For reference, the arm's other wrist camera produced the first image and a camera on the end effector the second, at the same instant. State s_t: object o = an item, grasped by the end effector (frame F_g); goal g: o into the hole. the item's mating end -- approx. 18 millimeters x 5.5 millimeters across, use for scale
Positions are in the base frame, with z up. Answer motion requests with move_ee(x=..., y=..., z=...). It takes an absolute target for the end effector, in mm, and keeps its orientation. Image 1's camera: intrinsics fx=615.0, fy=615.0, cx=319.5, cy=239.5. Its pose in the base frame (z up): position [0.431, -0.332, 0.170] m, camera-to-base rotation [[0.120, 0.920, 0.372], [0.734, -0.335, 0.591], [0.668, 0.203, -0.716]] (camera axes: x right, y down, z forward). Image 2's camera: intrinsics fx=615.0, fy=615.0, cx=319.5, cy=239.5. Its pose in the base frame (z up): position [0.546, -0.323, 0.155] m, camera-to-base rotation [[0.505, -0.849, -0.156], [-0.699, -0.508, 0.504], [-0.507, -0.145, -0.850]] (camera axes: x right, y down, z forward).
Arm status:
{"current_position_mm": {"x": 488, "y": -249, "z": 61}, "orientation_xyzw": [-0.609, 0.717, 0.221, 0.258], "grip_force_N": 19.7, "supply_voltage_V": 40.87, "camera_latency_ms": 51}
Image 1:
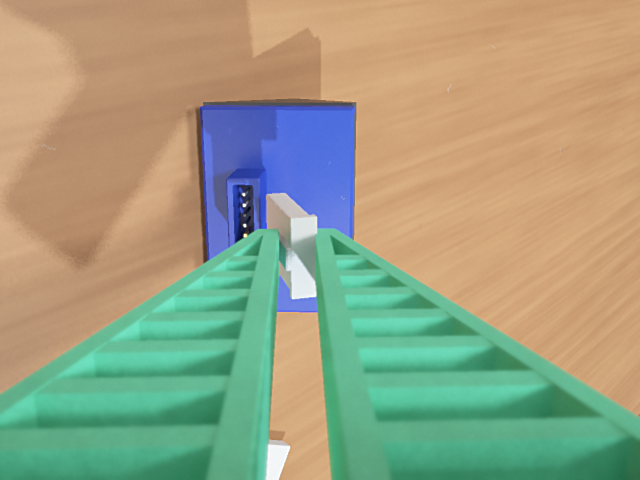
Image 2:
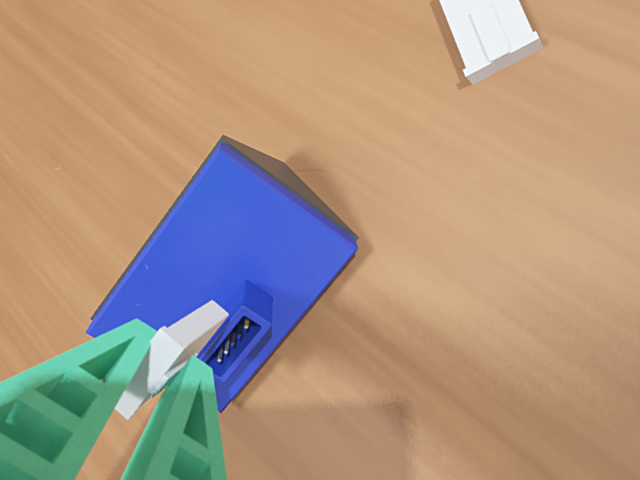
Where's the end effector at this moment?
{"x": 488, "y": -249, "z": 61}
